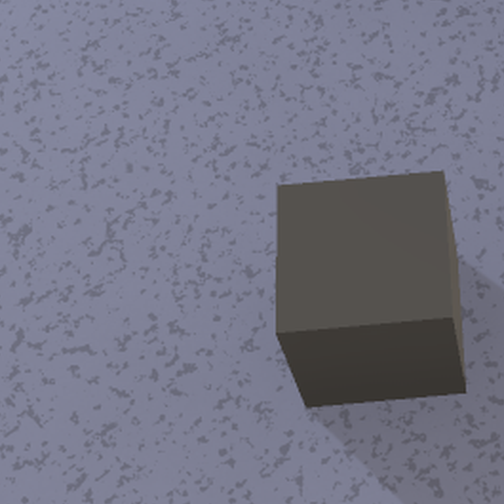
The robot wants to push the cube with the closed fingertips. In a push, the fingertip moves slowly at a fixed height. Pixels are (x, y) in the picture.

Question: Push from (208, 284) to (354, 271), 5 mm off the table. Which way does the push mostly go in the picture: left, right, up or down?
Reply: right

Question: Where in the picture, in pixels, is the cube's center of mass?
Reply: (373, 291)

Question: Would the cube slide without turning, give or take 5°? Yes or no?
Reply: No
